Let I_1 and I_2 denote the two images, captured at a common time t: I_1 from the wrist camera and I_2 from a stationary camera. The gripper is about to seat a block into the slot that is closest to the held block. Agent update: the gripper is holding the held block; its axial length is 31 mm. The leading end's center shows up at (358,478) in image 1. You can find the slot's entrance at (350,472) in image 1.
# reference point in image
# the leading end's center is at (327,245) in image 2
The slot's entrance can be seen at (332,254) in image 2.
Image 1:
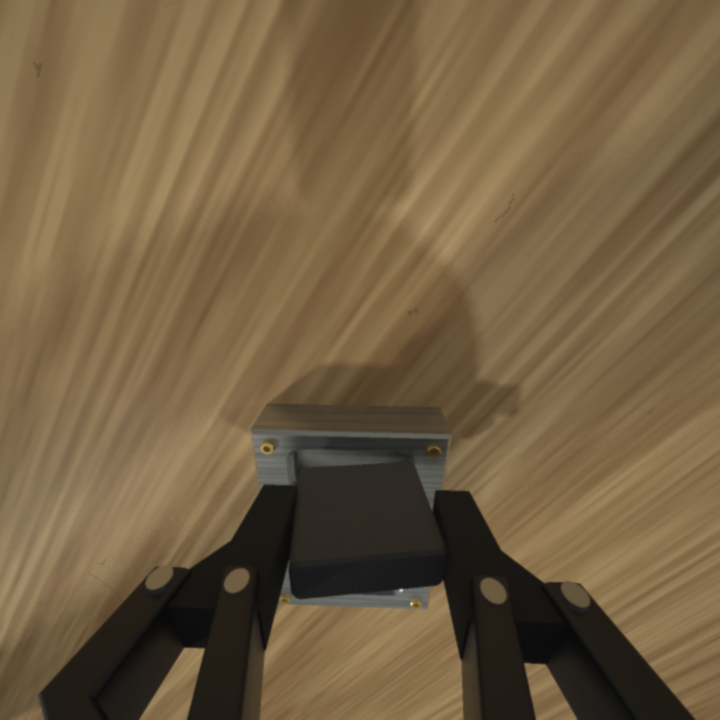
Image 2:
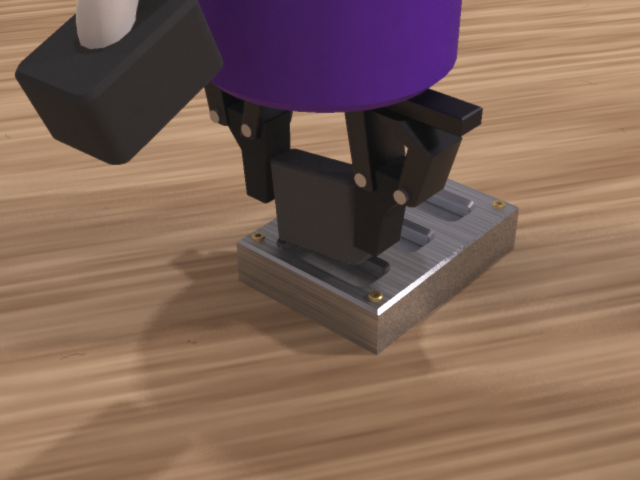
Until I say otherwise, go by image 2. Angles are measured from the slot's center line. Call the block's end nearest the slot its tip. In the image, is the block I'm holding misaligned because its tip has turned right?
Yes

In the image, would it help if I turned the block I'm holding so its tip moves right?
No

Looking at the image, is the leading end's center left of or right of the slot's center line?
left

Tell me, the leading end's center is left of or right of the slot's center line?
left

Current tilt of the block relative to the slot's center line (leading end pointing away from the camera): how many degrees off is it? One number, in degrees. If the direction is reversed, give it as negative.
-6

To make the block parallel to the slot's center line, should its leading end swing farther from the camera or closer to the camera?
farther

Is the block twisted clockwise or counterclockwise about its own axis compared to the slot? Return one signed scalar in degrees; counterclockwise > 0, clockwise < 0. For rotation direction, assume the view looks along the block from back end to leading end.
0

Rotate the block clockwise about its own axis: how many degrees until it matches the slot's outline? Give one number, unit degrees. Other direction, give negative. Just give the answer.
0

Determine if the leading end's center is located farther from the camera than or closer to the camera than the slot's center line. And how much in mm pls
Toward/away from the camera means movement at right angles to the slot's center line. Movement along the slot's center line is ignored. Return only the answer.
farther, 1.8 mm

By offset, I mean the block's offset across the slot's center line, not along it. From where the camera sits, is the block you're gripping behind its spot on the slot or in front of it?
Behind
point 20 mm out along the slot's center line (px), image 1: (346,524)
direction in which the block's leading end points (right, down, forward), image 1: [-0.10, -0.38, 0.92]
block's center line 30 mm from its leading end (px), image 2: (320,165)
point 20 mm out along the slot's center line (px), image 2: (332,205)
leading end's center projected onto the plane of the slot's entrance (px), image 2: (327,251)
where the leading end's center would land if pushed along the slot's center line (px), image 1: (358,473)

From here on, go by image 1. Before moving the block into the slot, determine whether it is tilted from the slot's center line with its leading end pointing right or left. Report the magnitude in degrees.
left, 7°
